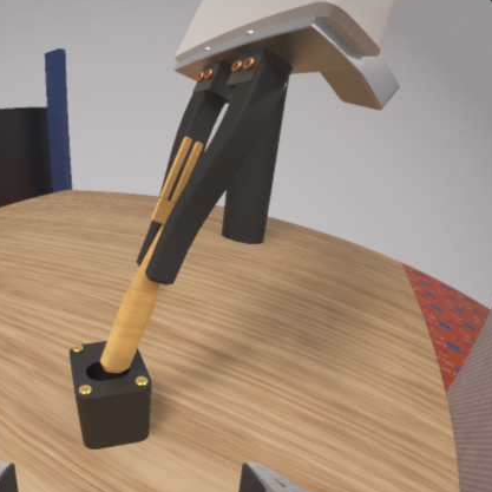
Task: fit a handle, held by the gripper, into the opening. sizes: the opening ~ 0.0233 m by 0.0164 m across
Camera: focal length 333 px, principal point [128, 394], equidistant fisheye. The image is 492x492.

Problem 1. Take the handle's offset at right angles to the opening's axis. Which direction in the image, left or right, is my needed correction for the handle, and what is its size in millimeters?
Left, 2.4 mm

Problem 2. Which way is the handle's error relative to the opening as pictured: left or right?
Right

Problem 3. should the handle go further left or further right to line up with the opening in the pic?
further left

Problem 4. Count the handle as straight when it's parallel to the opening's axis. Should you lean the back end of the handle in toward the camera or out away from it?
toward

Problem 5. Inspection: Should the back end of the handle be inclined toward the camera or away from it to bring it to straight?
The back end should be inclined 4° toward the camera.

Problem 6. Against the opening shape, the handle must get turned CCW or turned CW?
CW

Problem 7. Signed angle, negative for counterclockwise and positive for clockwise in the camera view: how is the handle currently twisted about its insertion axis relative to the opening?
-7°

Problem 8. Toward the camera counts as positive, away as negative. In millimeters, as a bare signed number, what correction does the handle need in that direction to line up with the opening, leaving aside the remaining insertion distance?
-3.3

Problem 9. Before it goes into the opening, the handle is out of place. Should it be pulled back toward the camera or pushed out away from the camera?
Pushed out

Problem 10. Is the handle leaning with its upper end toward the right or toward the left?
Its upper end is leaning toward the right.

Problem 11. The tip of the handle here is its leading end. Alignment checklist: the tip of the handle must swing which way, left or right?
right
